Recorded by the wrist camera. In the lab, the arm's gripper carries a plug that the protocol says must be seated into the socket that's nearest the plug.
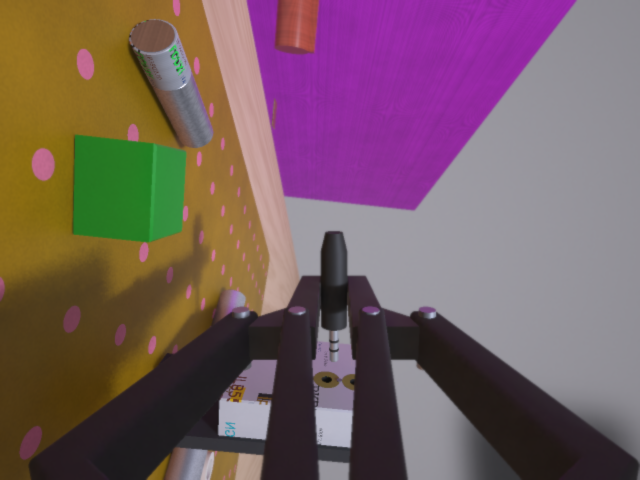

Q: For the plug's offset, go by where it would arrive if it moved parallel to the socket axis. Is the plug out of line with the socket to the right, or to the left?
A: right

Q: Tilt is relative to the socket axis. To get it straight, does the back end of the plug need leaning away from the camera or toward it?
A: Toward the camera

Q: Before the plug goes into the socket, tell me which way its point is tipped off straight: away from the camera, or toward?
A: Toward

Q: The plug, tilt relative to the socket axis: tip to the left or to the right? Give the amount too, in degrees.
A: 7° right

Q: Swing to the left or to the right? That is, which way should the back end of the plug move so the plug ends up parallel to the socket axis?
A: right

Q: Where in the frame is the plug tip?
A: [333, 360]

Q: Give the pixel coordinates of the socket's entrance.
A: [326, 379]

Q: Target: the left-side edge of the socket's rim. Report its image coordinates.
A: [321, 378]

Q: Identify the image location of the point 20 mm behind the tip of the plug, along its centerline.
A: [333, 309]

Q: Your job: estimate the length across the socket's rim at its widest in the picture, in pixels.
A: 11

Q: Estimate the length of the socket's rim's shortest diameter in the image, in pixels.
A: 7

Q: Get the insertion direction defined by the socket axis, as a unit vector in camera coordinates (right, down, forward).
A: [-0.11, 0.95, 0.29]

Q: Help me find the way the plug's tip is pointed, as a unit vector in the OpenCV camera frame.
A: [0.00, 0.98, 0.20]

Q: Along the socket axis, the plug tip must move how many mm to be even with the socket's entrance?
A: 8.6 mm

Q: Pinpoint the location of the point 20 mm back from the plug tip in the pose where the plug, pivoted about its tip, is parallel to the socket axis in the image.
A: [340, 312]

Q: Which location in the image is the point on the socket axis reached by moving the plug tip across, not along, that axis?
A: [329, 359]

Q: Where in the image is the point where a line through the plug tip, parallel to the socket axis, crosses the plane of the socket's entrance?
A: [331, 380]
